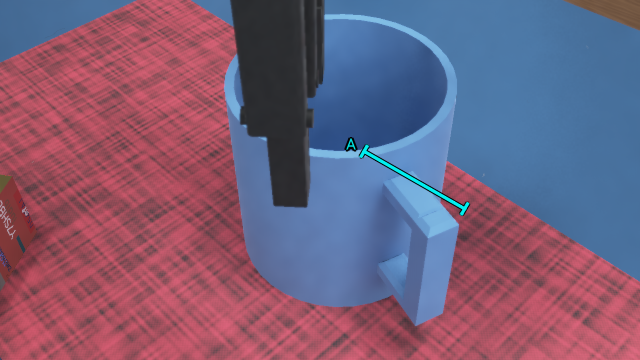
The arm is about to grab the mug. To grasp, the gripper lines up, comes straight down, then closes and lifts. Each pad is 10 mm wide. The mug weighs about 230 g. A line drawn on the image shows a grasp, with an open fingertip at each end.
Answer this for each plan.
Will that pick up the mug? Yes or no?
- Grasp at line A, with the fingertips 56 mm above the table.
Yes
